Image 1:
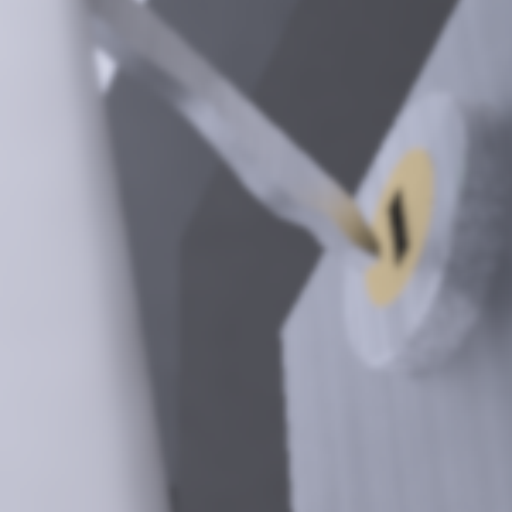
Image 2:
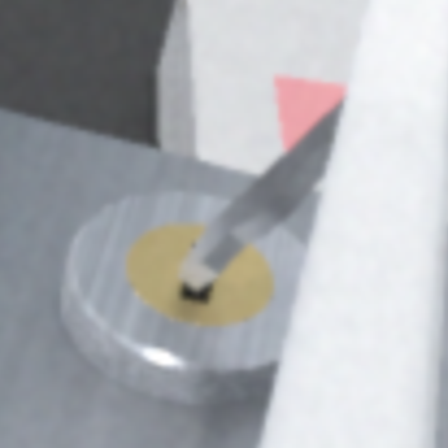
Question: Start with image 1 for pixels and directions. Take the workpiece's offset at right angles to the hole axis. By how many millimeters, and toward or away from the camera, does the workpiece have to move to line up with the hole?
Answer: 2.1 mm away from the camera.

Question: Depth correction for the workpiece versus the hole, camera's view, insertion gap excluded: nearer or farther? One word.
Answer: farther

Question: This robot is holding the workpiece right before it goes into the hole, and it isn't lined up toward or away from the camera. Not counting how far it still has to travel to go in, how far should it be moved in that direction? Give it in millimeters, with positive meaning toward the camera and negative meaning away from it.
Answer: -2.1 mm

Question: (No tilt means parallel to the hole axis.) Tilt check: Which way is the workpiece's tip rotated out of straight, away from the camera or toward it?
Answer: The tip is rotated 13° away from the camera.

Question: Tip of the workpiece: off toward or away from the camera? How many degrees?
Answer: Away, 13°

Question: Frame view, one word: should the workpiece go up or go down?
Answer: up

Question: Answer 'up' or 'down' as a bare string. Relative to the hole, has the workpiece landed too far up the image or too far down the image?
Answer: down

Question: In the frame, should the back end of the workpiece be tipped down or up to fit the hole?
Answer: down

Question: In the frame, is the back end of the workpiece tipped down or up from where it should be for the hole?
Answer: up

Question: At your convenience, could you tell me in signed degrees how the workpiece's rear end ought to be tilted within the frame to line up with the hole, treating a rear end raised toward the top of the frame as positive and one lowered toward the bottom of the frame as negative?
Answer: -24°
